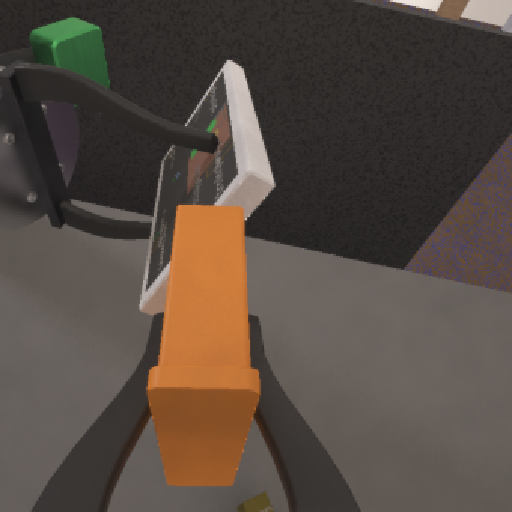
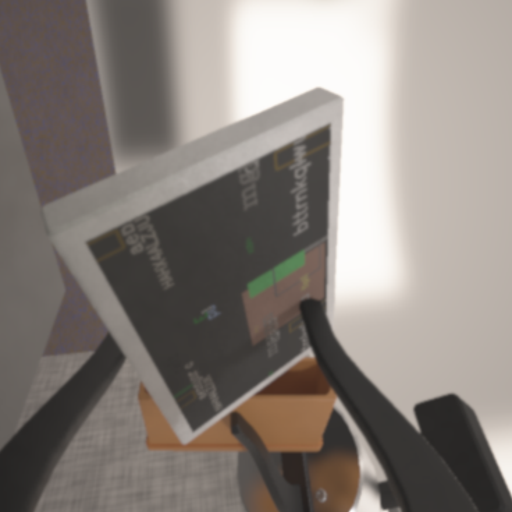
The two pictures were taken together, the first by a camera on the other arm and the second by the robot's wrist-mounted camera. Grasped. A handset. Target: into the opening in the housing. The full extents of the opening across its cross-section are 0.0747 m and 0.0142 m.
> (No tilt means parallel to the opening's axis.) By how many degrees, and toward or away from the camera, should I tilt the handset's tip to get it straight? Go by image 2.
4 degrees, toward the camera.
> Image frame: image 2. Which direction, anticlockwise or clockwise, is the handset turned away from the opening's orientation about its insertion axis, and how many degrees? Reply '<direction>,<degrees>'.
anticlockwise,31
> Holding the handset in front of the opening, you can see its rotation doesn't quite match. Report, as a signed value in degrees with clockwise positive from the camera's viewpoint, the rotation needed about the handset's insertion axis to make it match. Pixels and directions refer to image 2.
+31 degrees
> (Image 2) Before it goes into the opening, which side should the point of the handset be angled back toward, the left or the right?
It should be angled back toward the left.
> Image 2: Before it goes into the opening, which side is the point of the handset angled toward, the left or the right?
It's angled toward the right.
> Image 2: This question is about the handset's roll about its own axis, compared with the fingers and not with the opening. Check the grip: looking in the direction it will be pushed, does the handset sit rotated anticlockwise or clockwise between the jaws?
It sits rotated anticlockwise between the jaws.
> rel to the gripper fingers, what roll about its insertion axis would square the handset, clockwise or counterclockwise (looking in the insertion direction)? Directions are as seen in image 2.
clockwise
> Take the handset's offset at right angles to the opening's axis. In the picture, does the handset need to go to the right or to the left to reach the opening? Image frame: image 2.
It needs to go to the left.
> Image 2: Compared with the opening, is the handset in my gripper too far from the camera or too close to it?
It's too close to the camera.
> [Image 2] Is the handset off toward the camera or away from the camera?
toward the camera
